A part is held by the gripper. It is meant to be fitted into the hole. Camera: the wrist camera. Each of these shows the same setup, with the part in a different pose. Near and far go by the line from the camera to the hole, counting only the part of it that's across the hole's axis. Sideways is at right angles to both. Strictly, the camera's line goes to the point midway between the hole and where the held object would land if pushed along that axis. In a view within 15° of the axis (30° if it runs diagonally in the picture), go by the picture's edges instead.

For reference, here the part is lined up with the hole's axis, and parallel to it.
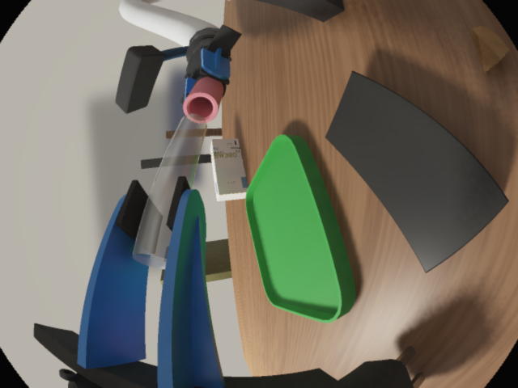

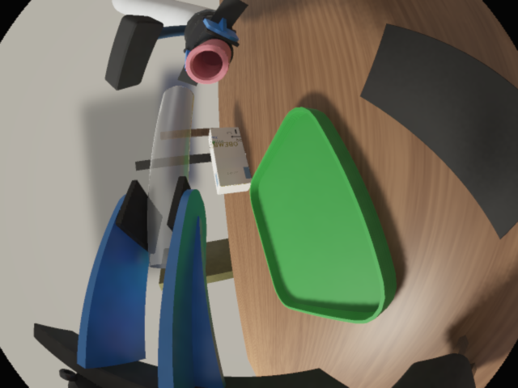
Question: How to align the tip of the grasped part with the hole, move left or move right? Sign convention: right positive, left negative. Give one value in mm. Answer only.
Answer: 3

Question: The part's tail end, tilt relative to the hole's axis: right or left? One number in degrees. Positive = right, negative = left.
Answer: 15.8

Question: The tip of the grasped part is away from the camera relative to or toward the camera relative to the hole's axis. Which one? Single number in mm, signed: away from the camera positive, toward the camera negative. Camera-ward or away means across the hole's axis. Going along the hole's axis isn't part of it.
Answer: 15
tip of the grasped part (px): (178, 96)
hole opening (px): (207, 64)

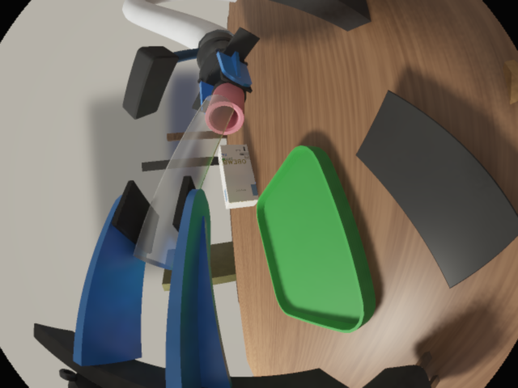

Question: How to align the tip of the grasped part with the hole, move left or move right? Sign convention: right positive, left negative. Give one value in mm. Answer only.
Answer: 4

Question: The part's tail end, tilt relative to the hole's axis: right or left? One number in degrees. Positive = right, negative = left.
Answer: -11.0

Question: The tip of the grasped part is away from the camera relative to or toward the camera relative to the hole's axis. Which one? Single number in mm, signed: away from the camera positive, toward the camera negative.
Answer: -13
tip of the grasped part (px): (219, 105)
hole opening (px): (224, 118)

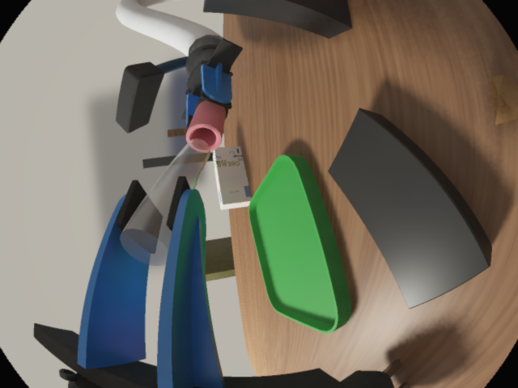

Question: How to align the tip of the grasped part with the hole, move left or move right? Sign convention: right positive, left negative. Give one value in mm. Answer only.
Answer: 1

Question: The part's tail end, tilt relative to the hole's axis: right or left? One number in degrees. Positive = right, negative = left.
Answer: -7.4

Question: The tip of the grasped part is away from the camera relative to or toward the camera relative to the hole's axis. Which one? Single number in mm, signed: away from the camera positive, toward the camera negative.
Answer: 1
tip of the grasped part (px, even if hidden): (198, 150)
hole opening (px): (203, 139)

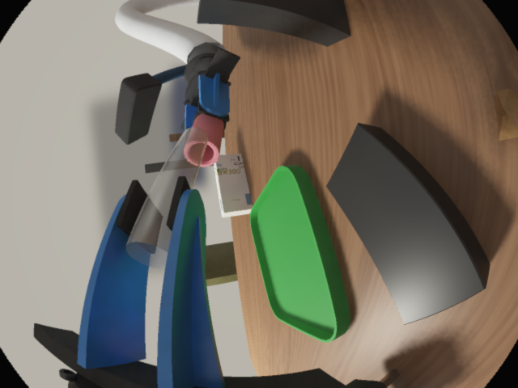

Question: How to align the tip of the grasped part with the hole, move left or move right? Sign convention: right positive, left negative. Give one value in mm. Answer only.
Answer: 6

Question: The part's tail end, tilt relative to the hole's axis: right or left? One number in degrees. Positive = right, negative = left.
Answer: -3.5

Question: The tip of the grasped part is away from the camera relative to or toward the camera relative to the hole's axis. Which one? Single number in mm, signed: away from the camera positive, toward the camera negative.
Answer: -11
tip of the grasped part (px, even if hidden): (195, 138)
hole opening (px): (201, 154)
